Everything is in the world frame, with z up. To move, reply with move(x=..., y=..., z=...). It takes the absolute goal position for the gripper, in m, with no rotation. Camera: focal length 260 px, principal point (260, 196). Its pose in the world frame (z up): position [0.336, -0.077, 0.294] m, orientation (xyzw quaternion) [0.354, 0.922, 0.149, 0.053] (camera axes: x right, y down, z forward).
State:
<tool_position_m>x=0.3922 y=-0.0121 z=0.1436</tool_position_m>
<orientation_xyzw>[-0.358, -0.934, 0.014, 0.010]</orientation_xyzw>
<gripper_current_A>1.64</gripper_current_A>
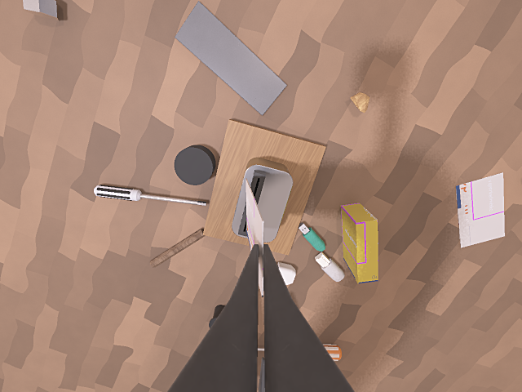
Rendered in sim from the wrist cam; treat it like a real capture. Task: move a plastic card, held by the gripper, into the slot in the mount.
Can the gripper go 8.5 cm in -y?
move(x=0.3922, y=-0.0971, z=0.1436)

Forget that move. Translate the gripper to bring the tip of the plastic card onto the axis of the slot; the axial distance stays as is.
move(x=0.3903, y=-0.0083, z=0.1436)
